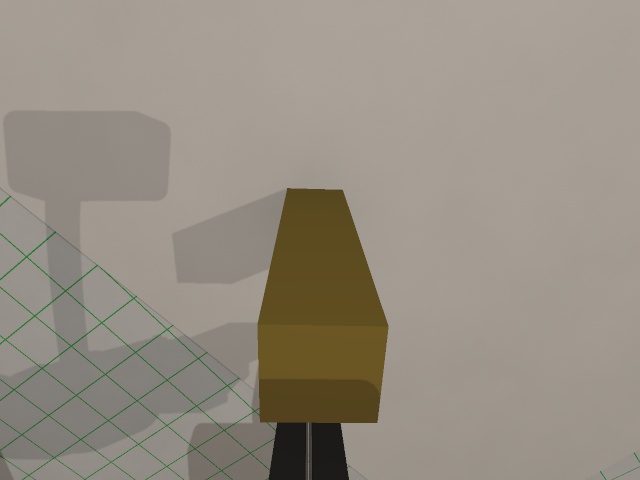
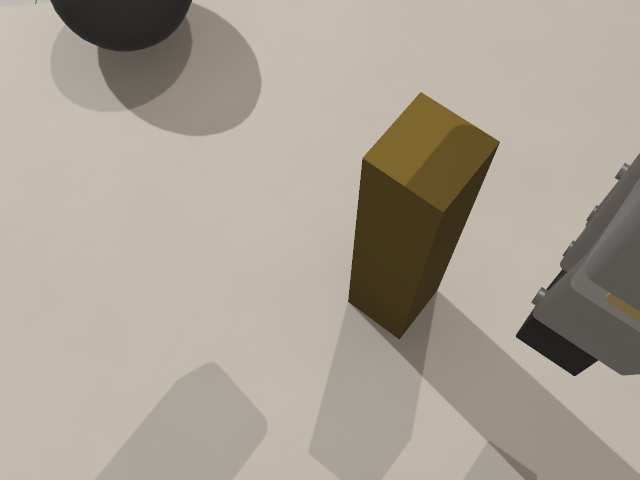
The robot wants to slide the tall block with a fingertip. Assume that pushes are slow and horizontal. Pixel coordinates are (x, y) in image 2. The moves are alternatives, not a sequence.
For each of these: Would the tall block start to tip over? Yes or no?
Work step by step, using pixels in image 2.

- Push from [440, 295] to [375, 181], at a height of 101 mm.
Center of mass: [408, 238]
The push is 101 mm up, and the edge of the base is 16 mm past the center of mass.
Tipping takes table friction over about 0.2, and most tables have more.
Answer: Yes

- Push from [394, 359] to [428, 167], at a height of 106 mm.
Center of mass: [408, 238]
The push is 106 mm up, and the edge of the base is 16 mm past the center of mass.
Tipping takes table friction over about 0.2, and most tables have more.
Answer: Yes
